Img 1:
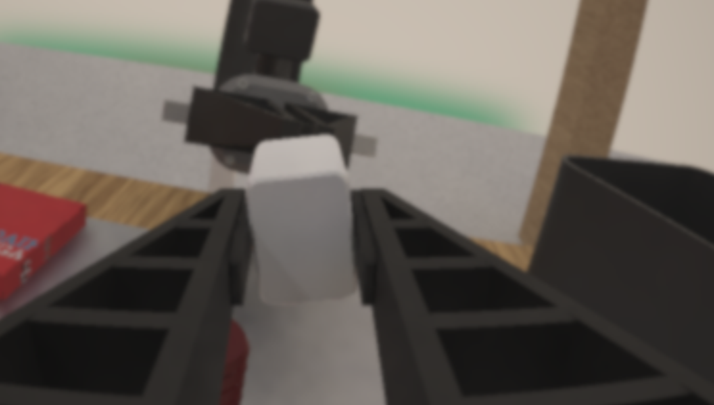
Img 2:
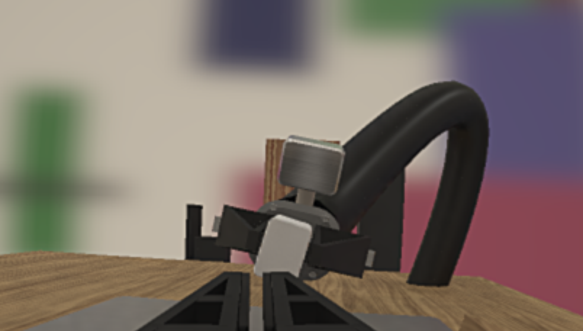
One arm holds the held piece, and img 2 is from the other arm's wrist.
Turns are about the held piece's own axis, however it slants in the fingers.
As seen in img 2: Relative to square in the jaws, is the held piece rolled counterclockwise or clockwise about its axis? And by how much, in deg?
clockwise, 5.9 degrees

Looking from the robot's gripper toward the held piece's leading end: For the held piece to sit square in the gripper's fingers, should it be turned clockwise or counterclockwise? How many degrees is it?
clockwise, 5.9 degrees
